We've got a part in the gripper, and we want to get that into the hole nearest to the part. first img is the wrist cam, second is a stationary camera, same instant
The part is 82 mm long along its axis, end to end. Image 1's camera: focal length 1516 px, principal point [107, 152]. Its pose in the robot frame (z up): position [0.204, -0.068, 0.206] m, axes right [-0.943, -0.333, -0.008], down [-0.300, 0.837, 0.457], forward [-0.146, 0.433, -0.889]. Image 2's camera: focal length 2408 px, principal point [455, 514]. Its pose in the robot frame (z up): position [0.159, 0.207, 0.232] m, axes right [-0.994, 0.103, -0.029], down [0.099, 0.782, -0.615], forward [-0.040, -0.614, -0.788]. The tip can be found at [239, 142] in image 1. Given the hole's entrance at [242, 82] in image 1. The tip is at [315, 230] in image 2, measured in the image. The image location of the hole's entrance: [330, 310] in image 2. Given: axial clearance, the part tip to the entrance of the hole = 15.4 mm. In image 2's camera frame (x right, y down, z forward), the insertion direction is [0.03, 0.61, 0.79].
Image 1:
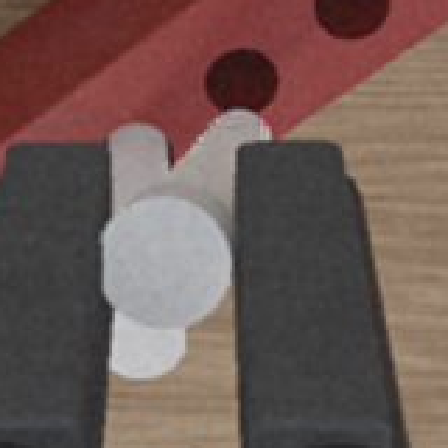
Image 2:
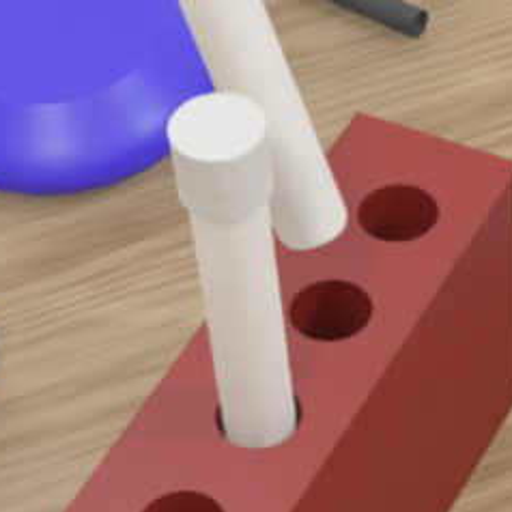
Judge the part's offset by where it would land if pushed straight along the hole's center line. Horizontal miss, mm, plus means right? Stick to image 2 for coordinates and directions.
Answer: -1 mm

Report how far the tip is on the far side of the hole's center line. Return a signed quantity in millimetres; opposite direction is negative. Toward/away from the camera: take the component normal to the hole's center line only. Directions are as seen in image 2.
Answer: -2

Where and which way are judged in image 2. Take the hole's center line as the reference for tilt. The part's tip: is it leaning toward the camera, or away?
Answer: toward

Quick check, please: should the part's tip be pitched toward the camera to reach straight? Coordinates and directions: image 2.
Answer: No

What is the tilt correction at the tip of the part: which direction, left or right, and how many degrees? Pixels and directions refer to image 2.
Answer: Left, 15°

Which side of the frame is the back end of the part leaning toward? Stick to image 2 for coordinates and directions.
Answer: Left
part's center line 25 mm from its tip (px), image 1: [223, 167]
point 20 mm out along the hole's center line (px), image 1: [253, 149]
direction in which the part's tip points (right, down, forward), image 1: [0.15, -0.12, 0.98]
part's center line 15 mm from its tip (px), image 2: [269, 119]
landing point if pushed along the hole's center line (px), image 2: [324, 321]
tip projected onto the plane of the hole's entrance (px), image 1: [231, 91]

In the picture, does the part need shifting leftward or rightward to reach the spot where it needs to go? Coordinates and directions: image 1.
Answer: It needs shifting rightward.

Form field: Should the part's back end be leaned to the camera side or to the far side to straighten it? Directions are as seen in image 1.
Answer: The back end should be leaned 22° to the far side.

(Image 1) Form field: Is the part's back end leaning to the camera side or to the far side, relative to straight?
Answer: The back end leans 22° to the camera side.
